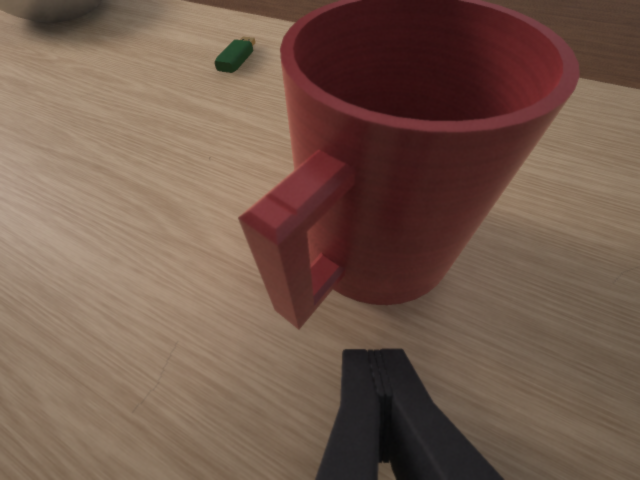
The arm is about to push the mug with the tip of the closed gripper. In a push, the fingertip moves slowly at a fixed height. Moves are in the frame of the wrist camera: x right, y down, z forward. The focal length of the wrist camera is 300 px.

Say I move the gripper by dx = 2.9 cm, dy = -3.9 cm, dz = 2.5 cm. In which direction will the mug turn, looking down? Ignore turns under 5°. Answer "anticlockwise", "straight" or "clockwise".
anticlockwise

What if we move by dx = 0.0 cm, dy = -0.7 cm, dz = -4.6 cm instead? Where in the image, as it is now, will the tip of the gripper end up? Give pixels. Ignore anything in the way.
[413, 451]

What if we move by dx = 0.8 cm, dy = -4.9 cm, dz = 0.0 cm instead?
[394, 237]

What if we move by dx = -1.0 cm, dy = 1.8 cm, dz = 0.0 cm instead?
[344, 432]

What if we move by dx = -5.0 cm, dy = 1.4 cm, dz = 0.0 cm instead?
[228, 419]
